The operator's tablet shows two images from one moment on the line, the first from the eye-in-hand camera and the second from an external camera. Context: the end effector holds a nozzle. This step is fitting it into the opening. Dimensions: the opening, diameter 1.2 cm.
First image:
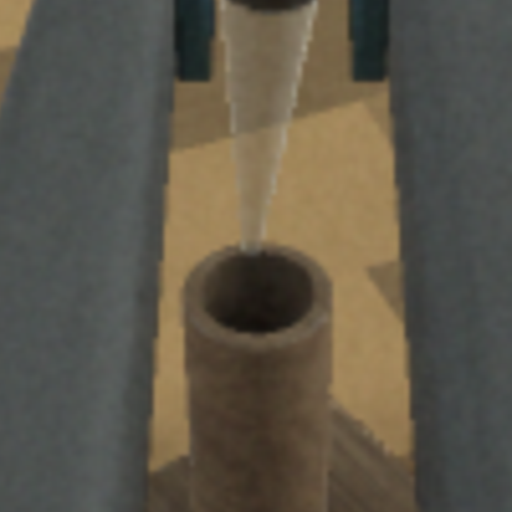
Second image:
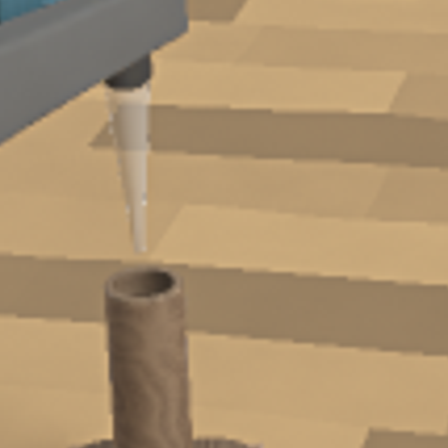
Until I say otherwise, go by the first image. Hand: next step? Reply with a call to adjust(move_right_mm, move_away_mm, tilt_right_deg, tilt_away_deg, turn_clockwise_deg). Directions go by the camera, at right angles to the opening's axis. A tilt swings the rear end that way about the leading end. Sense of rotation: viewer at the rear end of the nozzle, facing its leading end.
adjust(0.6, 0.2, -3, 5, 0)
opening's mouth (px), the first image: (257, 292)
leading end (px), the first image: (250, 249)
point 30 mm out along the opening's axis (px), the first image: (255, 73)
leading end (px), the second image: (139, 251)
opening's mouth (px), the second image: (143, 282)
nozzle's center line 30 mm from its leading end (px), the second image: (128, 112)
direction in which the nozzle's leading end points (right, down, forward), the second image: [0.06, 0.86, 0.51]
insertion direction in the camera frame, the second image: [0.05, 0.91, 0.42]
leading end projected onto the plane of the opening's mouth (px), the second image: (140, 282)
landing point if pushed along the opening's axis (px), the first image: (251, 293)

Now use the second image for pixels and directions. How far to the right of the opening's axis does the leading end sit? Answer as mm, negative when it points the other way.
-1
